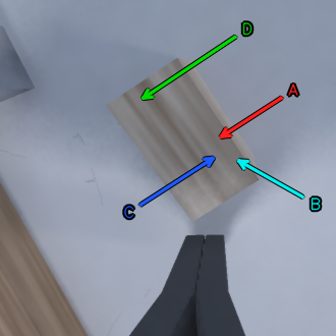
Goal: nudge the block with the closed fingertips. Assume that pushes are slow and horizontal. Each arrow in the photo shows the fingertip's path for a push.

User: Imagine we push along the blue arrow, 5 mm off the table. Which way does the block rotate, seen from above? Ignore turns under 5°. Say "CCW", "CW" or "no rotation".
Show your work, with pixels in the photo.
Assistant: The push goes from [140, 204] to [213, 158].
In the photo, it goes mostly right.
The center of mass is at [191, 134]. Projected to the push's height, it's at [194, 130].
The push's line passes below the center of mass.
Pushing right, below the center of mass, turns it counterclockwise.
Answer: CCW
